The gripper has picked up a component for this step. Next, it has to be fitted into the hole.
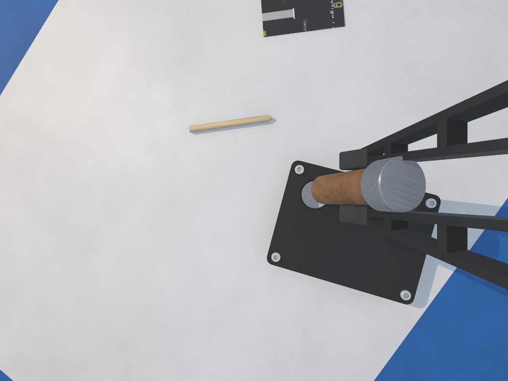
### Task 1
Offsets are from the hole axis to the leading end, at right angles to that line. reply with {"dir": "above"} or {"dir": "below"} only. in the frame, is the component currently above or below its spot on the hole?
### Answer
{"dir": "above"}
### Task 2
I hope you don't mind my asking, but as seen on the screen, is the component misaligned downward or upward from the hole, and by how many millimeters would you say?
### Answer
Upward, 2.9 mm
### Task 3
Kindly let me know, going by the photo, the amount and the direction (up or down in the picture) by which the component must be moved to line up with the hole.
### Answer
Down, 2.9 mm
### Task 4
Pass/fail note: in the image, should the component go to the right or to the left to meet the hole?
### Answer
To the left
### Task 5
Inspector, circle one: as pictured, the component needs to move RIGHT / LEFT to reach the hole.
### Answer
Left
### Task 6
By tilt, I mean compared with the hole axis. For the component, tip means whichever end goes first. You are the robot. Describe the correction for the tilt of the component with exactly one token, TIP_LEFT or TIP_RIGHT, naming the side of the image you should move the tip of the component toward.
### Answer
TIP_RIGHT
